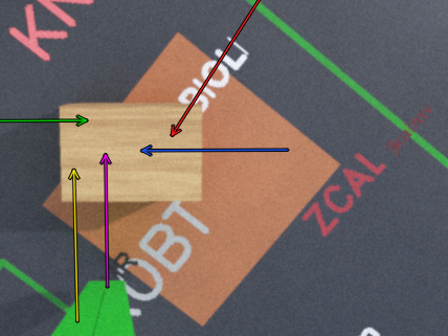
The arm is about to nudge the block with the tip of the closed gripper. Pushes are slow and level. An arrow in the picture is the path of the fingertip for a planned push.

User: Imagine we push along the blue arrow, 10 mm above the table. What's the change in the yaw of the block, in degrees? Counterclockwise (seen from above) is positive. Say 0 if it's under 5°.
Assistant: 0
